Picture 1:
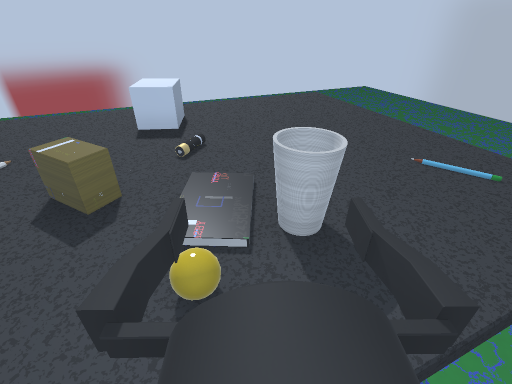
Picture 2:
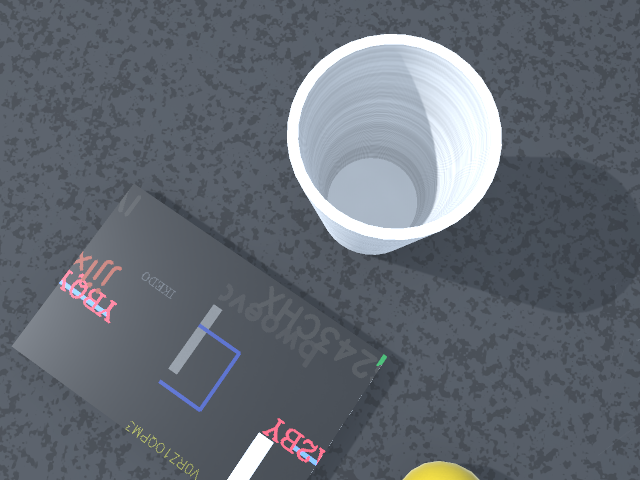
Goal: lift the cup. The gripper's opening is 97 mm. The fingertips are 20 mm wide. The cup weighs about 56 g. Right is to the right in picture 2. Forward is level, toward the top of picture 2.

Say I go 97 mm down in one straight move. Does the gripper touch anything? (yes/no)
yes
